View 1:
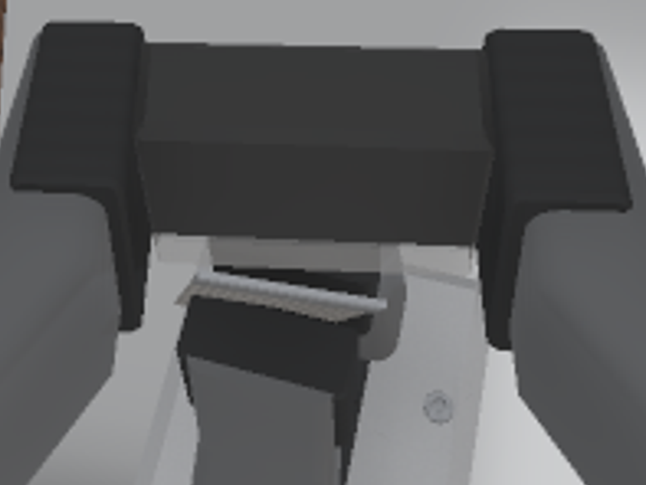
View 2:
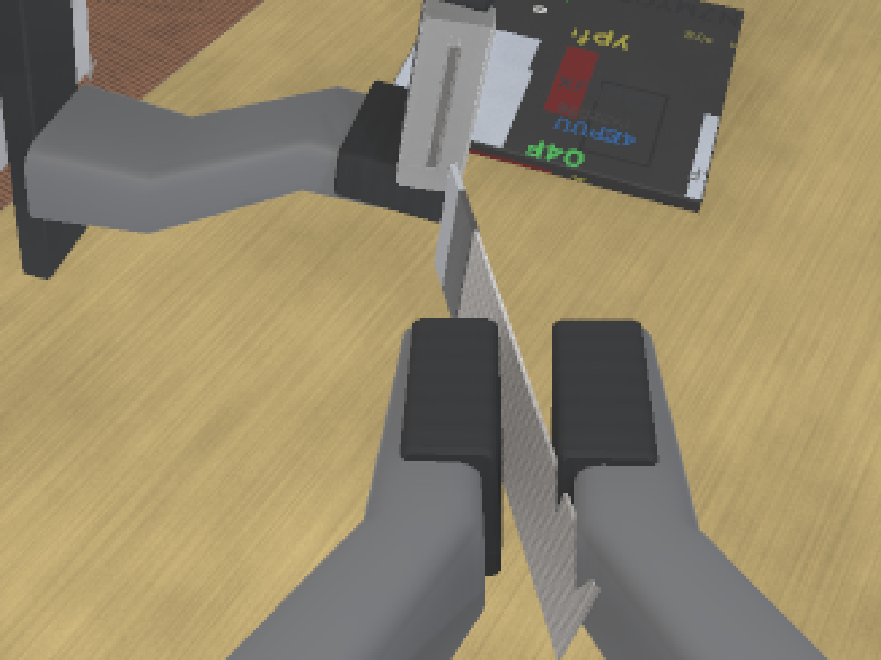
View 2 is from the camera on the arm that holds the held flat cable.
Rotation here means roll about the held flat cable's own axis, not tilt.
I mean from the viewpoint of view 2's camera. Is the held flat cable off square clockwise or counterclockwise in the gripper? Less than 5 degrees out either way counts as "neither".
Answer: clockwise
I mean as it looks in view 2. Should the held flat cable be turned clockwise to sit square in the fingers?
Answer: no
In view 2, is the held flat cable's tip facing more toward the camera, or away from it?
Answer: away
